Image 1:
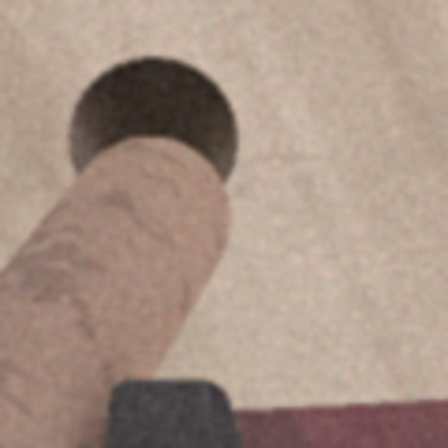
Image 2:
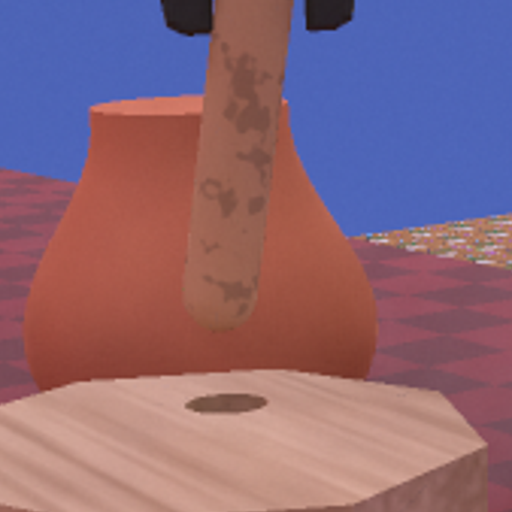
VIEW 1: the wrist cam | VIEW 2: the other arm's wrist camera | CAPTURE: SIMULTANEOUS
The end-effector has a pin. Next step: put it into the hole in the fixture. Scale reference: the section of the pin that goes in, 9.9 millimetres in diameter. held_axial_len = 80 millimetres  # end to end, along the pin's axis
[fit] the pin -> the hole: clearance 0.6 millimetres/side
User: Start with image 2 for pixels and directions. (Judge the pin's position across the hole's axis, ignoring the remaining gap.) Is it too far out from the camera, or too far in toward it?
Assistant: Too far out from the camera, 1.0 mm.
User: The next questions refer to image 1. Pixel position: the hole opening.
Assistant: [153, 139]
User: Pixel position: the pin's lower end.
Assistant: [164, 198]
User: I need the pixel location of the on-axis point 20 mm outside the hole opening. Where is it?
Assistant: [144, 229]
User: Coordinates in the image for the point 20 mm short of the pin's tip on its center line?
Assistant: [94, 298]
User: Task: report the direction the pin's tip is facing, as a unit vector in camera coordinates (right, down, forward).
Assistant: [0.17, -0.14, 0.98]
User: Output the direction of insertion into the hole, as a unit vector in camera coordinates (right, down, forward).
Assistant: [0.00, -0.15, 0.99]
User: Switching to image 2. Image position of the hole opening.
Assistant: [226, 403]
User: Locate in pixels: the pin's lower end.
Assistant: [215, 330]
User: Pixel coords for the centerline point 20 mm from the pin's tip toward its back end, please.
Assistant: [233, 178]
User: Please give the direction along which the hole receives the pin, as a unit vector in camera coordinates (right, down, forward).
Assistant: [0.03, 0.94, 0.34]
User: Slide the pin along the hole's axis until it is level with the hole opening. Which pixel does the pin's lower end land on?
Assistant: [219, 402]
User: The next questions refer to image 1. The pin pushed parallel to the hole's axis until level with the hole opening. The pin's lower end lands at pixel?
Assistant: [167, 155]
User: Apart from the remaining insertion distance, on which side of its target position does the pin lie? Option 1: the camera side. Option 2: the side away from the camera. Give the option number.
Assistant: 2
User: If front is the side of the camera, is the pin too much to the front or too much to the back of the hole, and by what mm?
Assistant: Too much to the back, 1.0 mm.
